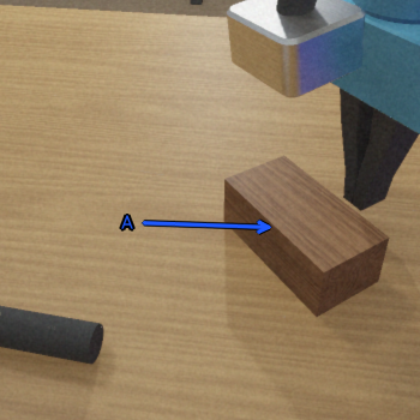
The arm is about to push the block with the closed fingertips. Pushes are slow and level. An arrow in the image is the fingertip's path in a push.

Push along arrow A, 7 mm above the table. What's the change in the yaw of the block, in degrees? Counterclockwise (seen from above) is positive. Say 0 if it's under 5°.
-17
